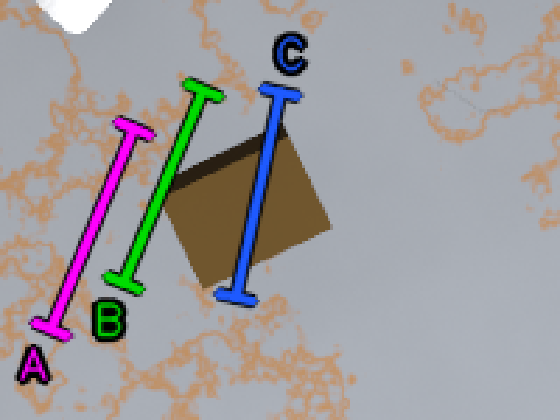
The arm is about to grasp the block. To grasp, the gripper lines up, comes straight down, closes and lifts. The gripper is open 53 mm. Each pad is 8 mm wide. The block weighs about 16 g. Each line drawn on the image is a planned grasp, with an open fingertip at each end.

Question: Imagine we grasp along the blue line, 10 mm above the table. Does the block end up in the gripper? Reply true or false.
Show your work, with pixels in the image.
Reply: Open fingertips: (236, 297) and (280, 92)
Way in: clear.
The fingers overlap it by 11 mm from their tips.
Width at the pads: 33 mm
Once gripped, the pads press on it about 5° from head-on.
Weight: about 16 g
Center of mass: (244, 203), 4 mm horizontally from the middle of where it's gripped
The pads can hold that.
Answer: true
